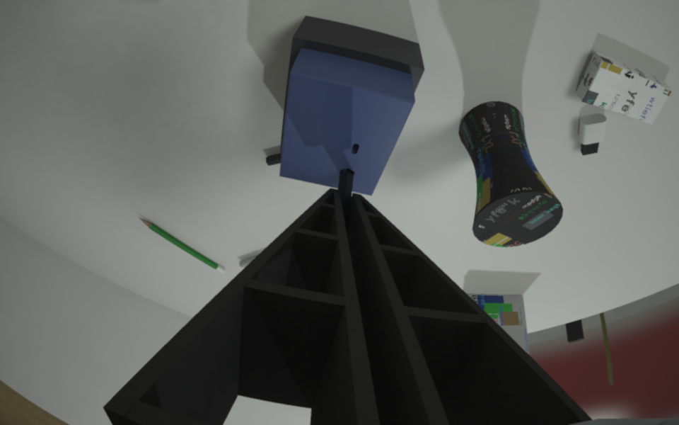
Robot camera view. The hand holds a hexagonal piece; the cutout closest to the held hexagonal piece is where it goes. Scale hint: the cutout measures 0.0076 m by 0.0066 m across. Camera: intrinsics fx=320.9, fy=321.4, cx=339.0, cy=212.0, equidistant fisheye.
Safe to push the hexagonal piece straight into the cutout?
Yes. It's lined up and straight, so push it straight in.

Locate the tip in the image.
x=346, y=175

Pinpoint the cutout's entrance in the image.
x=346, y=173

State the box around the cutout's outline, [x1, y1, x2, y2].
[339, 168, 354, 178]

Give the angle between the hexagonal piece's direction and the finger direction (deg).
33°

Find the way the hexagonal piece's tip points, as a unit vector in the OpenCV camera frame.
[0.10, -0.81, 0.57]

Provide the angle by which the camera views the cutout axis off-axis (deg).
48°

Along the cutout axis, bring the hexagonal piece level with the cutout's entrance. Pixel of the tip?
x=346, y=173

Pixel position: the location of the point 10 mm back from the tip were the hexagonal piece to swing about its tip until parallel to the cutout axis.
x=344, y=192
